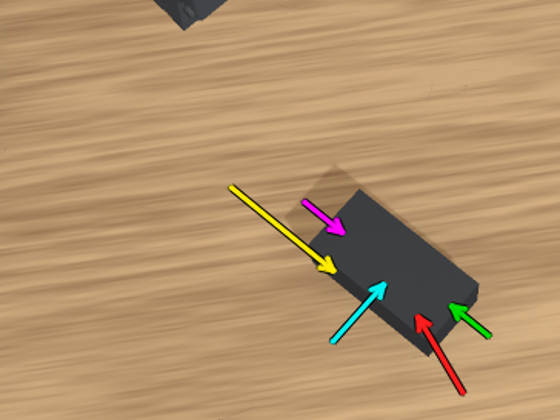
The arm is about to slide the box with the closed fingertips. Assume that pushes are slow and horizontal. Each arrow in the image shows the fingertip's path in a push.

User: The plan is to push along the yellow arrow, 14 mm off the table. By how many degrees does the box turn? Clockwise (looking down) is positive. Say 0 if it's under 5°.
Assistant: -9
